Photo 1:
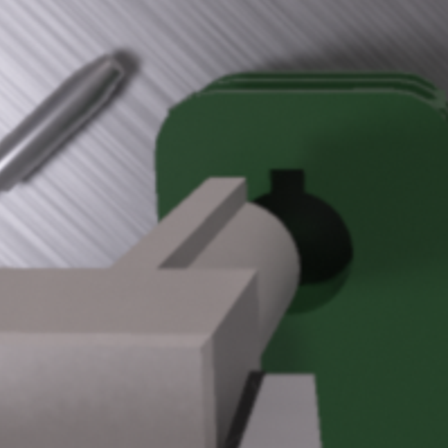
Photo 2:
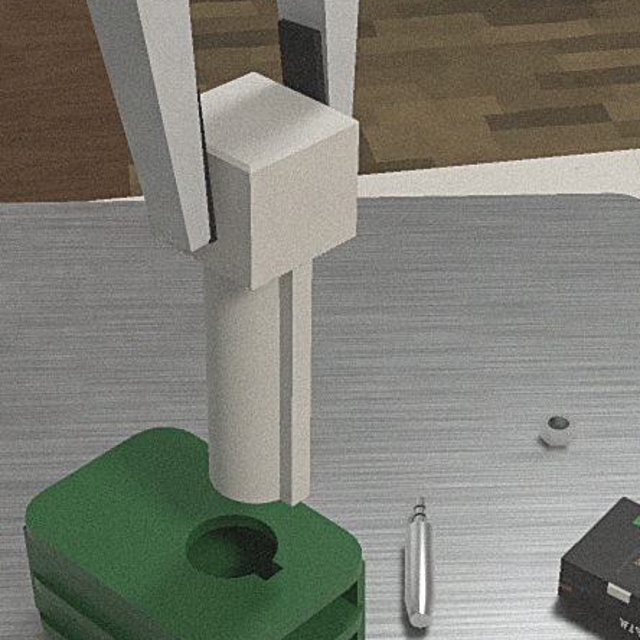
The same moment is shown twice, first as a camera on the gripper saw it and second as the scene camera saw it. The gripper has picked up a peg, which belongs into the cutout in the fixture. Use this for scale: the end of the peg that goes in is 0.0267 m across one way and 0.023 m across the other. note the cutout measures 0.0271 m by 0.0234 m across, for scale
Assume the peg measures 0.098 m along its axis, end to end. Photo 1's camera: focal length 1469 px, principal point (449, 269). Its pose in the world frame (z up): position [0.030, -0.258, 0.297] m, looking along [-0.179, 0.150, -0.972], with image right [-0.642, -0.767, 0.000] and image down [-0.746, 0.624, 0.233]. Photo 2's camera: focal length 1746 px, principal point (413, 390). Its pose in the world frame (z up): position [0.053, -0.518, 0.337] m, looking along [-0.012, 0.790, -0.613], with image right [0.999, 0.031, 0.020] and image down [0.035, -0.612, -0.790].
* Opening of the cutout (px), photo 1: (289, 252)
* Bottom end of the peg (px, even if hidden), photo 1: (232, 265)
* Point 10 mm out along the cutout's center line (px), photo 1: (283, 265)
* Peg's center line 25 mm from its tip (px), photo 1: (202, 303)
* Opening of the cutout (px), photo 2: (231, 545)
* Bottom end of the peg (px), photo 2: (256, 476)
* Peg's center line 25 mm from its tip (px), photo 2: (255, 394)
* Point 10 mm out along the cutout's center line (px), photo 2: (229, 516)
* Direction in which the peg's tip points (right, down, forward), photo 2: [-0.04, 0.81, 0.59]
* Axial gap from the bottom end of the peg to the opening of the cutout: 19.3 mm
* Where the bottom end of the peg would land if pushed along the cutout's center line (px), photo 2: (259, 534)
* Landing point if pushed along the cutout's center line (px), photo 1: (247, 240)

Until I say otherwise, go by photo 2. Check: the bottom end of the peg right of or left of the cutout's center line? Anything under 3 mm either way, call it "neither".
Right

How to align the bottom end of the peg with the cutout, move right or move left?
Left

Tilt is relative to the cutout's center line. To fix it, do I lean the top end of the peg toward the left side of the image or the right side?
Left side

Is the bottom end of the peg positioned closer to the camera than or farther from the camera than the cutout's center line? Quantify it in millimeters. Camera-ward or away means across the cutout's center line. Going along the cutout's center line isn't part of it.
3.4 mm farther

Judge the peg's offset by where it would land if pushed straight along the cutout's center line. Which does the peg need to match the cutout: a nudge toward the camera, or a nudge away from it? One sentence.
It needs a nudge toward the camera.

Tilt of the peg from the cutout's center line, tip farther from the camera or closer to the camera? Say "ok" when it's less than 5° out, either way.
ok
